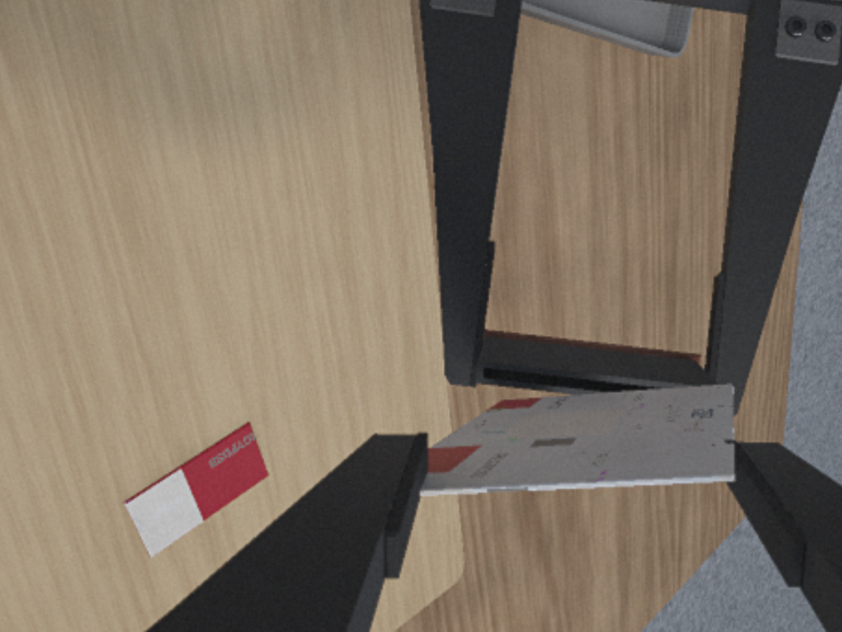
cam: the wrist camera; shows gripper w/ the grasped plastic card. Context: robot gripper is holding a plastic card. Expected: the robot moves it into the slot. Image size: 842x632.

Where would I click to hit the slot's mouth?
(599, 386)
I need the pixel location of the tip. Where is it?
(614, 394)
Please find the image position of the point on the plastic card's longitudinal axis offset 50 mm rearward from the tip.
(579, 436)
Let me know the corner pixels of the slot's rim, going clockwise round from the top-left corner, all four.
(483, 367), (715, 394), (713, 404), (482, 378)
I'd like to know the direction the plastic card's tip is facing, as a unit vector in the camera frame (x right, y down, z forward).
[0.21, -0.12, 0.97]
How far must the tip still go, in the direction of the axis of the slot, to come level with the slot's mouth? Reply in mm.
Unclear when looking along the axis: probably 0 to 9 mm. A side view would settle it.
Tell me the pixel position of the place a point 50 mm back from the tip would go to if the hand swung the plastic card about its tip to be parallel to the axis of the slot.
(641, 457)
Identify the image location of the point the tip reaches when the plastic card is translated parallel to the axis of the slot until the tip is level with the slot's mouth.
(611, 388)
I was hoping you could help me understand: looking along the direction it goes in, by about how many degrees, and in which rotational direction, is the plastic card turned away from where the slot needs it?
13.2° counterclockwise
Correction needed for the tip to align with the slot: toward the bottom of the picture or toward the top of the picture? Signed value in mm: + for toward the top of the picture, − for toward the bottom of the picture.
0.5
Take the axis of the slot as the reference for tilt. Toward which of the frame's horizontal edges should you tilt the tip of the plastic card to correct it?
Toward the top edge
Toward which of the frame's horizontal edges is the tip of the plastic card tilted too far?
Toward the bottom edge
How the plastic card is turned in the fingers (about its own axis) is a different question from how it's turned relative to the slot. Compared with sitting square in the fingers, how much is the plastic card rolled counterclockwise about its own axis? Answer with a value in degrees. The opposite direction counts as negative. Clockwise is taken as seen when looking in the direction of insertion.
7.5
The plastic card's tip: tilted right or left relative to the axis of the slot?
right
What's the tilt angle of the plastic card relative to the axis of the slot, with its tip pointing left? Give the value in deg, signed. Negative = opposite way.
-12.6
